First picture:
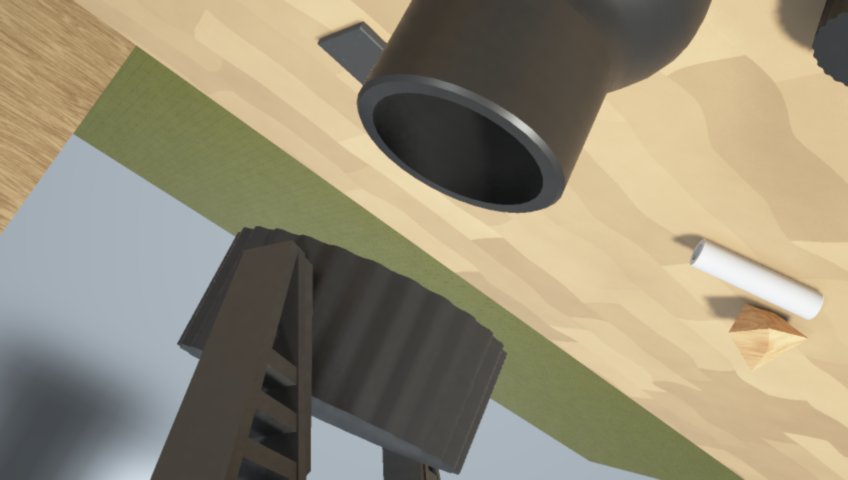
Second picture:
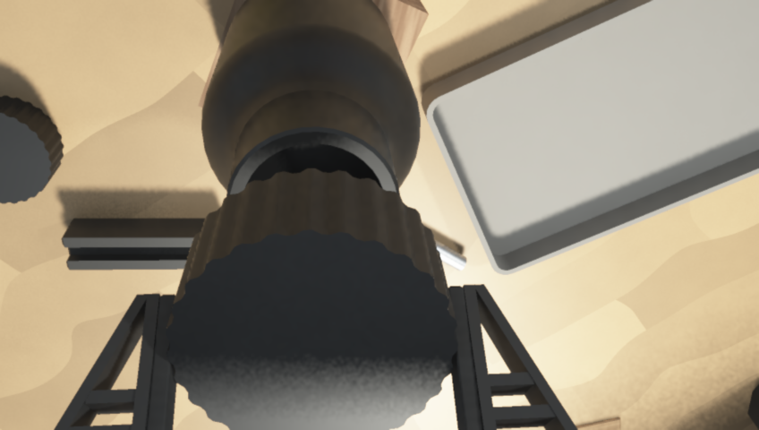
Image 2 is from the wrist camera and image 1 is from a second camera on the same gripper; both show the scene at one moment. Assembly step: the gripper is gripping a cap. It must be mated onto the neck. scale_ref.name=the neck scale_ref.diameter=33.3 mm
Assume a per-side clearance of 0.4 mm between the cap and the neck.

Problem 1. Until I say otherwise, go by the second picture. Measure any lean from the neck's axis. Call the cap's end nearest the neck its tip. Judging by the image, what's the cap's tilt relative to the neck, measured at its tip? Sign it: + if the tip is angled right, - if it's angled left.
2°
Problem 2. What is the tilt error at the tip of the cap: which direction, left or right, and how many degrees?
Right, 2°
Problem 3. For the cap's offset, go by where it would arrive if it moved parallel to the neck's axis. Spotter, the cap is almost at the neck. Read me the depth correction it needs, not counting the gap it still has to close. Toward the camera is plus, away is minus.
-1.5 mm
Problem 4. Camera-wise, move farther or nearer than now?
Farther
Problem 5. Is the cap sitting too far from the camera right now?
No
